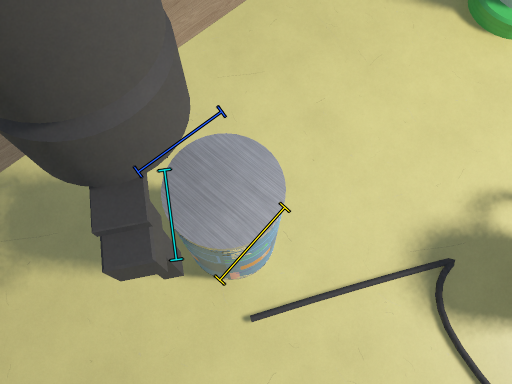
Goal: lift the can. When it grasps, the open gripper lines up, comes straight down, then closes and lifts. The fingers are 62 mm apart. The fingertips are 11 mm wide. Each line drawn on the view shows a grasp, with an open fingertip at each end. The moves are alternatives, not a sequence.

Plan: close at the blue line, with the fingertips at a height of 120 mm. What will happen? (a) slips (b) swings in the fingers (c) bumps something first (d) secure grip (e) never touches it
e

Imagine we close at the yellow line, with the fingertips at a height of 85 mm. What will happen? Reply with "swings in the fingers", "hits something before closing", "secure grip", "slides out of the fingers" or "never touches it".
hits something before closing
